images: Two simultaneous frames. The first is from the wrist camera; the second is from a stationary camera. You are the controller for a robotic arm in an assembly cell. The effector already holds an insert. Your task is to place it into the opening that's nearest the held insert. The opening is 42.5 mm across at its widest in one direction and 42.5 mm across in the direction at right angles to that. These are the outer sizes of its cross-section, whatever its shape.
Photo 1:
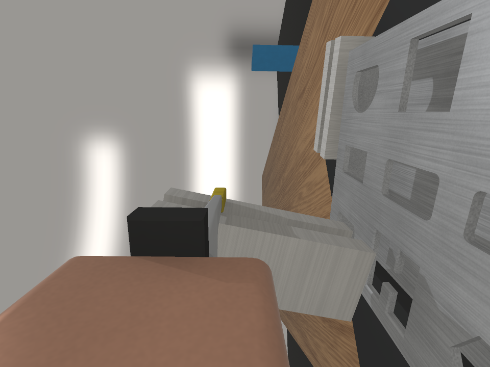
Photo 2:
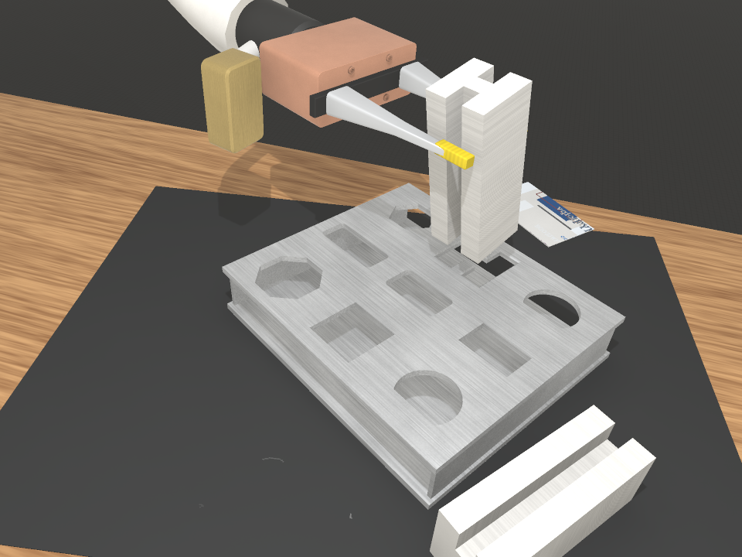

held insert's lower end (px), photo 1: (346, 266)
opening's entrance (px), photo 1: (387, 277)
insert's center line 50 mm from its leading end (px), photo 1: (265, 251)
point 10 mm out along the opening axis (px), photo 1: (371, 277)
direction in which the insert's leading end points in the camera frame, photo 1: [0.98, 0.20, 0.07]
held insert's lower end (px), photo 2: (474, 232)
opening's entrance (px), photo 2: (476, 258)
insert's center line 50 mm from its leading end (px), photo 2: (475, 175)
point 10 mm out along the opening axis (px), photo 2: (478, 247)
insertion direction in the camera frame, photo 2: [-0.05, 0.76, 0.65]
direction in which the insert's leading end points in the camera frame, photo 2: [0.10, 0.66, 0.74]
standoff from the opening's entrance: 26.1 mm
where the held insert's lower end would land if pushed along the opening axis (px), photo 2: (468, 262)
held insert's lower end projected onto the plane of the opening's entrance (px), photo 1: (390, 267)

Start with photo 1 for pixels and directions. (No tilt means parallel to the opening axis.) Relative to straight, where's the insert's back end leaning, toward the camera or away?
It's leaning toward the camera.

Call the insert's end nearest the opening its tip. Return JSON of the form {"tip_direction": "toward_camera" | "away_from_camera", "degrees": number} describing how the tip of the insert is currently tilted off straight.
{"tip_direction": "away_from_camera", "degrees": 7}

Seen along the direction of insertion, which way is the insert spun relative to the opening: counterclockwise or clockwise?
It's spun counterclockwise.

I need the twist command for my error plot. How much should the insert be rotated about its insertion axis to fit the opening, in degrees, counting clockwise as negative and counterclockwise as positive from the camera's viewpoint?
-2°

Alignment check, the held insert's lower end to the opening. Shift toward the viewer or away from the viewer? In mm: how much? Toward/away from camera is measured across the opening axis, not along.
away, 4.9 mm

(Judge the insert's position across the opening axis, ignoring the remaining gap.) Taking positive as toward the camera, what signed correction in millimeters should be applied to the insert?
-4.9 mm

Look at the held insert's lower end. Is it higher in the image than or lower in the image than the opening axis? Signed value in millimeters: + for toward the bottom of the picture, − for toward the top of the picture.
-6.1

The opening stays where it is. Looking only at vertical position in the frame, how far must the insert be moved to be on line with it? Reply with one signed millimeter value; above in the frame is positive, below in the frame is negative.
-6.1 mm
